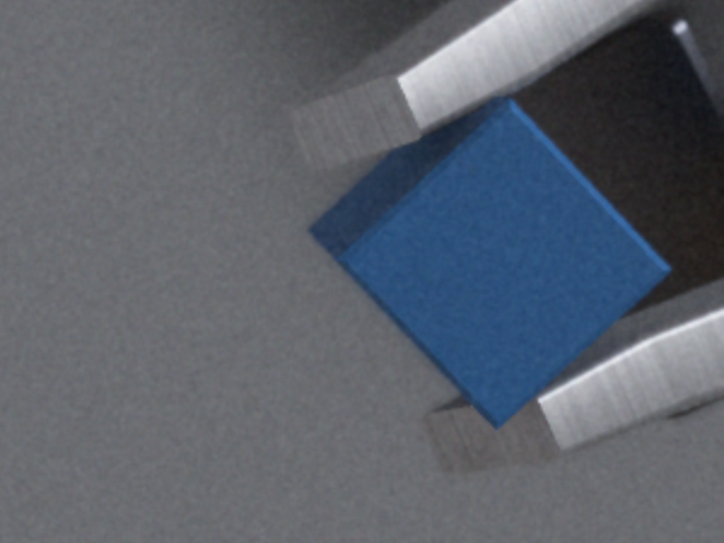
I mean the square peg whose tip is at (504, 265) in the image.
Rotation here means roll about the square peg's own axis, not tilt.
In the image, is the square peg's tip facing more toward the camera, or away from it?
Toward
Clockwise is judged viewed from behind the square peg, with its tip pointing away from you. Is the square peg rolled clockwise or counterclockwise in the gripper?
Clockwise
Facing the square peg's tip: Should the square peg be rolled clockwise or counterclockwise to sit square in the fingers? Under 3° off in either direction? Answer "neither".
Clockwise
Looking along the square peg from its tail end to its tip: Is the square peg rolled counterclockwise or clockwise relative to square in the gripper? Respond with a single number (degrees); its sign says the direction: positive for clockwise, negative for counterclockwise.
19
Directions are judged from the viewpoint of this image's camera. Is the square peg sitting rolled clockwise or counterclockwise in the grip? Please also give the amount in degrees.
Counterclockwise, 19°
